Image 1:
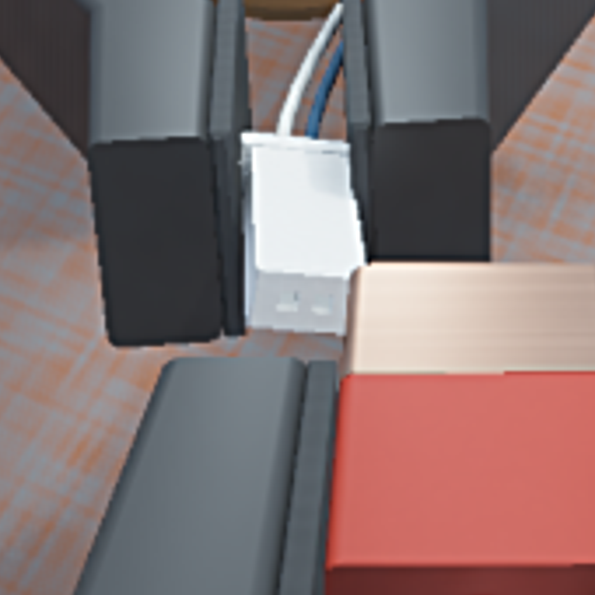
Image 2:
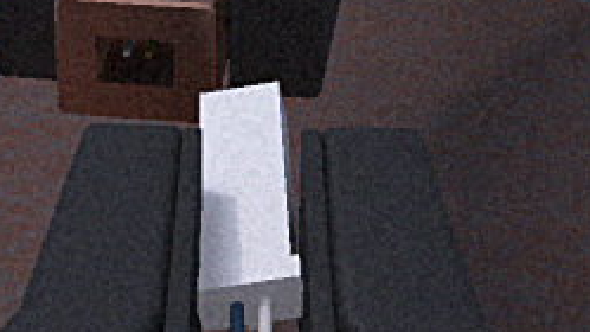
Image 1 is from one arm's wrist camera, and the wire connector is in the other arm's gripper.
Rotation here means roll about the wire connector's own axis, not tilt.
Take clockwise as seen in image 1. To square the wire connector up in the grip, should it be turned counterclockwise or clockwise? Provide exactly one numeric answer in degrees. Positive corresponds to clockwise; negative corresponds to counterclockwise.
-11
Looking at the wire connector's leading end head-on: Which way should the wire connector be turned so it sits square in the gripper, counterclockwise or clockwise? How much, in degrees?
counterclockwise, 11°
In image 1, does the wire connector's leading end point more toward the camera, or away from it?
toward
